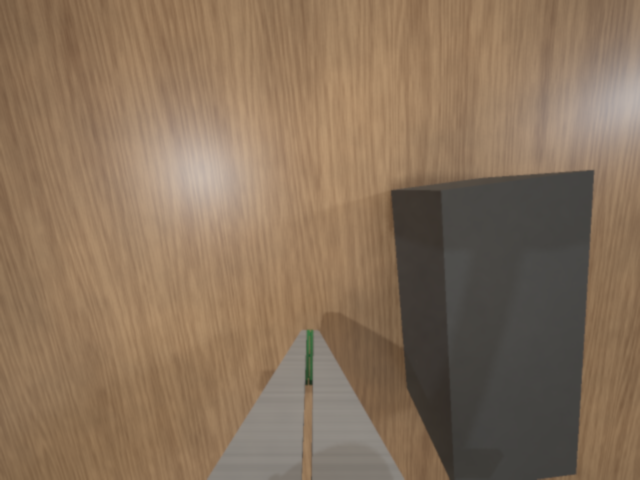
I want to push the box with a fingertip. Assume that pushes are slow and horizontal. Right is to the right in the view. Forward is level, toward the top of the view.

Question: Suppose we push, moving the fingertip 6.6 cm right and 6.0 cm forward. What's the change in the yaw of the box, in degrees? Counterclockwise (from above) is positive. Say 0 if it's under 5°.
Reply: -11
